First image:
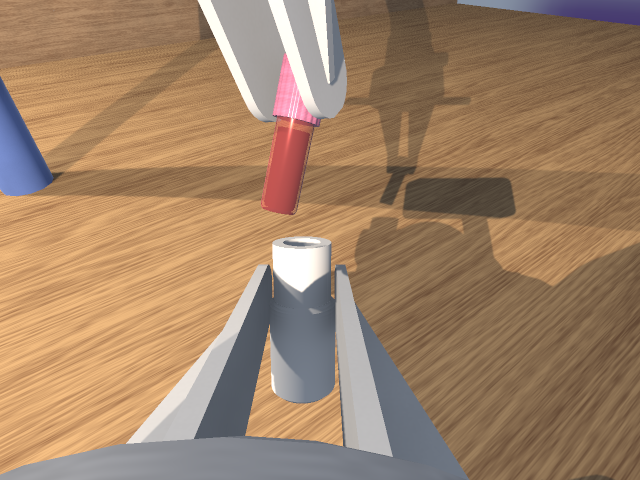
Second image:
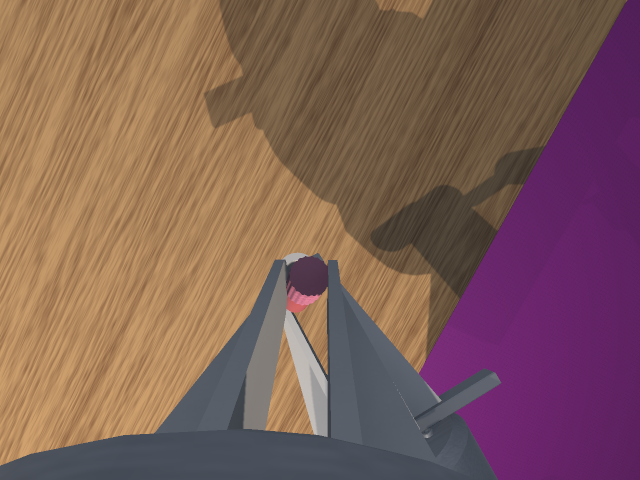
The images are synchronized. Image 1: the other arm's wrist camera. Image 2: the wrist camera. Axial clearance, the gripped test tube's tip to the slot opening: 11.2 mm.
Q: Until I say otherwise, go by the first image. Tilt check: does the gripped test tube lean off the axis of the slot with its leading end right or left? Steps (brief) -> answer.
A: Leading end at [278, 210]
20 mm back along its center line: [292, 137]
If it were straight, that would be at [276, 135]
The difference has a component of 16.3 px right
At about 3.81 px/mm, that's 16.3 / 3.81 = 4.3 mm
Its tail end leans asin(4.3 / 20) = 12° that way, so its leading end points left
=> Left
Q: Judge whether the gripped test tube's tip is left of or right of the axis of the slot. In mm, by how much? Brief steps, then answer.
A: Leading end at [278, 210], slot at [301, 242]
Gap along the axis ≈ 11.2 mm
Pushed straight in, it lands at [279, 250]
Its miss has a component of 22.8 px left
Scale that way ≈ 3.4 px/mm
Offset = 22.8 / 3.4 = 6.7 mm
=> Left, 6.7 mm
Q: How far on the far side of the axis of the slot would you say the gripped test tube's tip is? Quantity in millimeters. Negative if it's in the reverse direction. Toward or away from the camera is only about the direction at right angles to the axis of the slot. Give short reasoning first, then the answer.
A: Leading end at [278, 210], slot at [301, 242]
Gap along the axis ≈ 11.2 mm
Pushed straight in, it lands at [279, 250]
Its miss has a component of 7.9 px towards the camera
Scale that way ≈ 0.75 px/mm
Offset = 7.9 / 0.75 = 10.5 mm
=> -10.5
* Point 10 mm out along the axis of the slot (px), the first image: [301, 209]
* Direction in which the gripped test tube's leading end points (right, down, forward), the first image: [-0.21, 0.96, 0.19]
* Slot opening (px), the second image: [297, 273]
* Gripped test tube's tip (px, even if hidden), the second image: [295, 300]
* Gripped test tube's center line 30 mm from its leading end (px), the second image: [305, 282]
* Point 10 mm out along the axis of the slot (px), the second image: [295, 269]
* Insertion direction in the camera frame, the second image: [0.01, 0.24, 0.97]
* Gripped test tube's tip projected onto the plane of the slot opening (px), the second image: [297, 302]
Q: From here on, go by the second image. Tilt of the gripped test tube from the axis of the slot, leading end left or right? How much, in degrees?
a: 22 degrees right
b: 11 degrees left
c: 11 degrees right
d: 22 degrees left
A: b
